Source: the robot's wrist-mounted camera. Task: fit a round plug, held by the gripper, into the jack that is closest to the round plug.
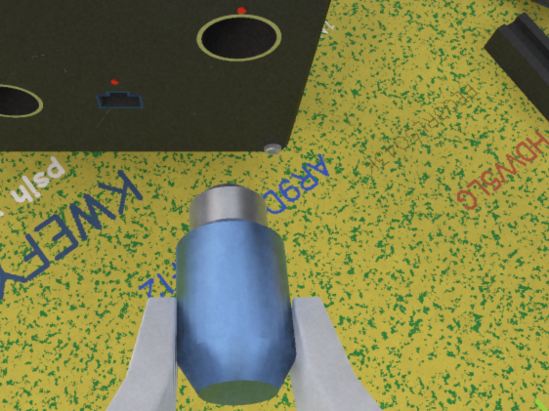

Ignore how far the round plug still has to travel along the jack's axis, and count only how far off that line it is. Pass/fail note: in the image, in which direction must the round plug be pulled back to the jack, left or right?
Right
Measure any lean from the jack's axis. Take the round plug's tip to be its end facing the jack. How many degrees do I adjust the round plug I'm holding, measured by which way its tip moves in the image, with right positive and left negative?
2.3°
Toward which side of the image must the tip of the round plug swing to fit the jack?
Right
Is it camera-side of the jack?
No.
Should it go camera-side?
Yes.
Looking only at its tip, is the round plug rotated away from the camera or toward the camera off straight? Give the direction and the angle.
Away from the camera, 14.5°
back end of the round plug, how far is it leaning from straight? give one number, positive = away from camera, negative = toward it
-14.5°
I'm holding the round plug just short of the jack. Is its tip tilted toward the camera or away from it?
Away from the camera.
